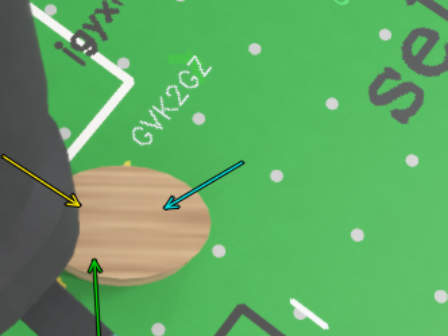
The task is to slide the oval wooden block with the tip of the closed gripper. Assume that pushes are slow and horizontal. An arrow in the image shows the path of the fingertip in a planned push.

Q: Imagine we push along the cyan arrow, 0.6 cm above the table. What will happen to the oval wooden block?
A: It slides along with almost no turn.
